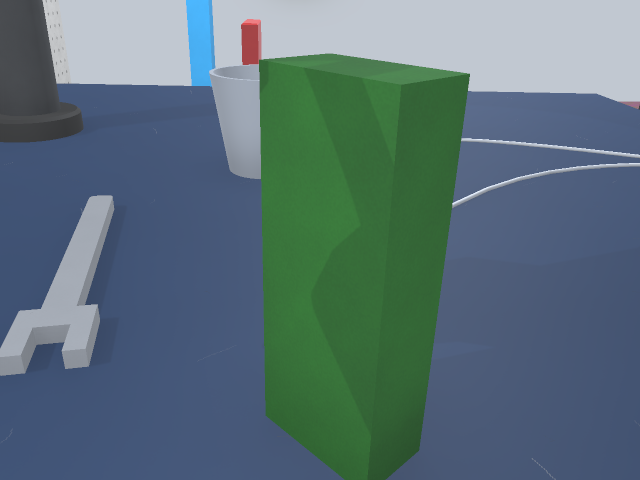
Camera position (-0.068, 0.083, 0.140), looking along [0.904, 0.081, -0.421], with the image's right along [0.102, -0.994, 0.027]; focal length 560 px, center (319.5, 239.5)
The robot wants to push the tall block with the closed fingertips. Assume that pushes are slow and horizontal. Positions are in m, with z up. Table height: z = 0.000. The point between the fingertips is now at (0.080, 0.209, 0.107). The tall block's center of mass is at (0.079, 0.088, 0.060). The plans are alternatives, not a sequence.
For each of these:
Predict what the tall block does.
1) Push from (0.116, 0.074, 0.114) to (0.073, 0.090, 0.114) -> It starts to tip over.
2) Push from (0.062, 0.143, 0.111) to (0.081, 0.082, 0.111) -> It starts to tip over.
